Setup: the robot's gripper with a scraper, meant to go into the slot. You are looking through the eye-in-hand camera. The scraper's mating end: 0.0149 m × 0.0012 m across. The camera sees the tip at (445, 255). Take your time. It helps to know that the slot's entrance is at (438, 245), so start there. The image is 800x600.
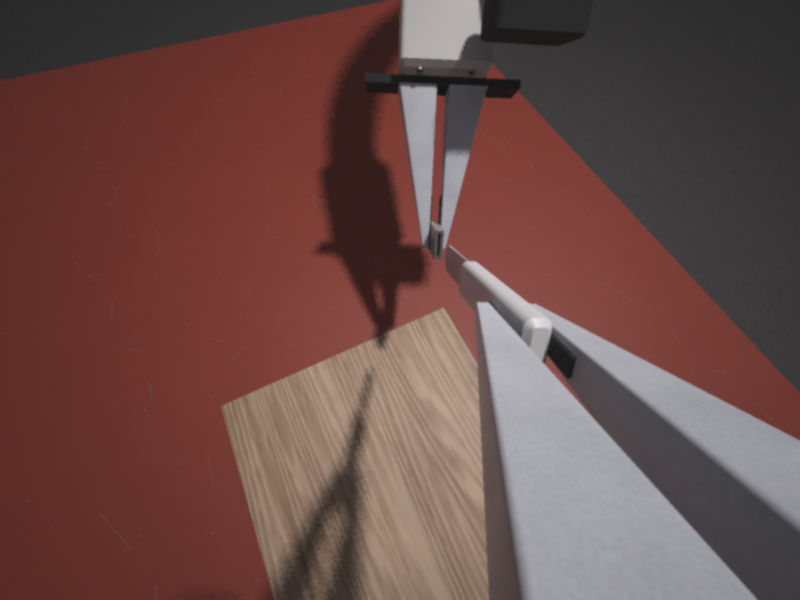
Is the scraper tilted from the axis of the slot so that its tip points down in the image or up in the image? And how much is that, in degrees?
Down, 1.6°

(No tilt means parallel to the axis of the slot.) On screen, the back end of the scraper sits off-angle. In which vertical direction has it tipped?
Up

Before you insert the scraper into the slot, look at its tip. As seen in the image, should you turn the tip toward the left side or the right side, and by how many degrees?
The right side, 3.1 degrees

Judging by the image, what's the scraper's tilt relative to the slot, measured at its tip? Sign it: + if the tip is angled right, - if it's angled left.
-3.1°

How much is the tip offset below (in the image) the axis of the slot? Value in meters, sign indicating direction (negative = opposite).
0.0000

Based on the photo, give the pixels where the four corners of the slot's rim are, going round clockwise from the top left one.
(438, 233), (441, 233), (439, 256), (436, 256)

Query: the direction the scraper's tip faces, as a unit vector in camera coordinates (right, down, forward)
[-0.07, -0.31, 0.95]

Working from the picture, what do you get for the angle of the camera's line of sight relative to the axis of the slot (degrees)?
14.5°

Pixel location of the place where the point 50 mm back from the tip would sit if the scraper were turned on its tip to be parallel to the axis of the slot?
(462, 281)

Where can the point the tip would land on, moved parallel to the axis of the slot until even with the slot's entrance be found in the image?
(439, 245)

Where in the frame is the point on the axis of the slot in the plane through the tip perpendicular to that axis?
(445, 255)
